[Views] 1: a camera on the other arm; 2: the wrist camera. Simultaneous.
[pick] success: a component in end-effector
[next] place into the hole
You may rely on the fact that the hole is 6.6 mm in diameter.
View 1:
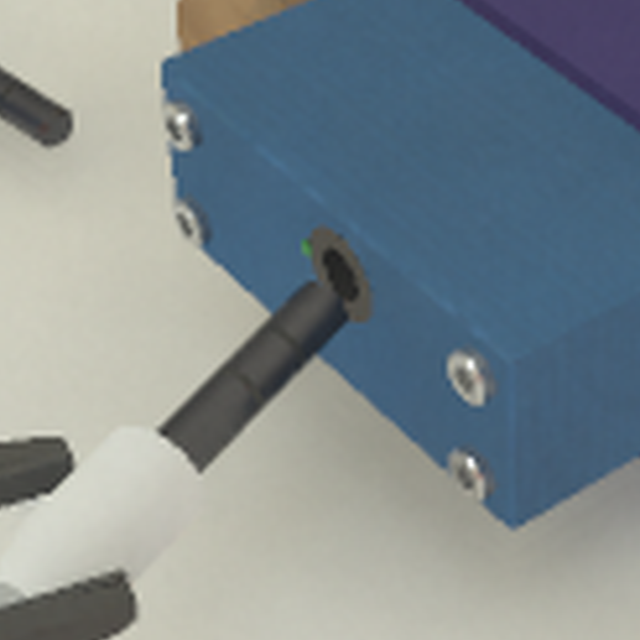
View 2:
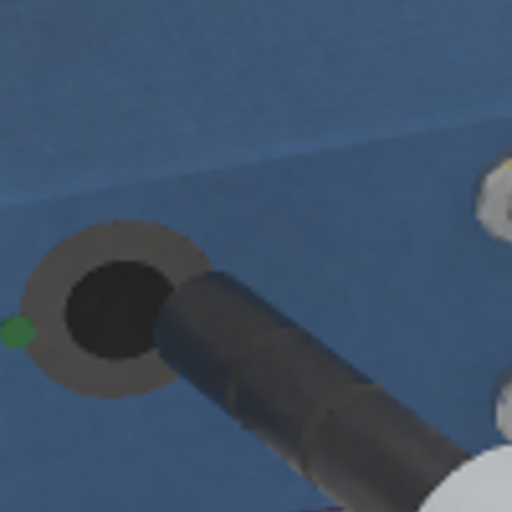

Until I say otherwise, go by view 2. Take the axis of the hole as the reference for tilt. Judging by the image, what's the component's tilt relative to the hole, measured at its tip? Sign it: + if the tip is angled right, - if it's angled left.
-20°
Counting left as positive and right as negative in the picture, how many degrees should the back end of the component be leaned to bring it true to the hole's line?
20°
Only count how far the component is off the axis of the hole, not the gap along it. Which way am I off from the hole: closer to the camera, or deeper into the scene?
Closer to the camera.
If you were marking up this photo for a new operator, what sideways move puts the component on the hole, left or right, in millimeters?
Left, 4 mm
